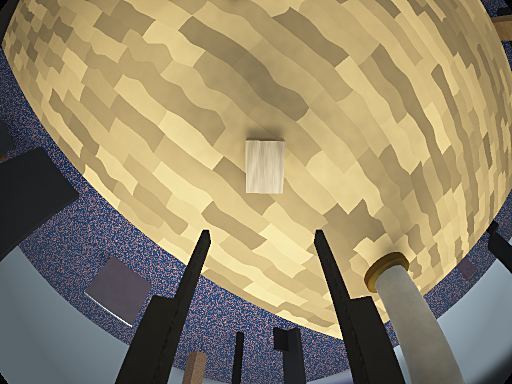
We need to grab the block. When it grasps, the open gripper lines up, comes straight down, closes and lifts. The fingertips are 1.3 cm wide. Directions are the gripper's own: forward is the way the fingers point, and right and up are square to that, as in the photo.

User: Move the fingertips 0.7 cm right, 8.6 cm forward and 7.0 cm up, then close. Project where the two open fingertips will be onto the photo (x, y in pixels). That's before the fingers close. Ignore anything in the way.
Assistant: [230, 129] and [306, 129]

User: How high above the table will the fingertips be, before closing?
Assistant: 0.6 cm

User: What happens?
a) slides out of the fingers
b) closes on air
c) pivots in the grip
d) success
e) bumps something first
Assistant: b

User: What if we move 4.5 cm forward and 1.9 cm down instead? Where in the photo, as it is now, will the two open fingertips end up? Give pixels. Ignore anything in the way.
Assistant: [222, 225] and [302, 225]

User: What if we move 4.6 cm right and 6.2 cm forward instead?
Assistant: [269, 200] and [342, 199]

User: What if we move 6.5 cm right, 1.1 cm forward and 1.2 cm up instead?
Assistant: [295, 216] and [382, 213]

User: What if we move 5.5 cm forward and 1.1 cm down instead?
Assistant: [223, 212] and [301, 212]
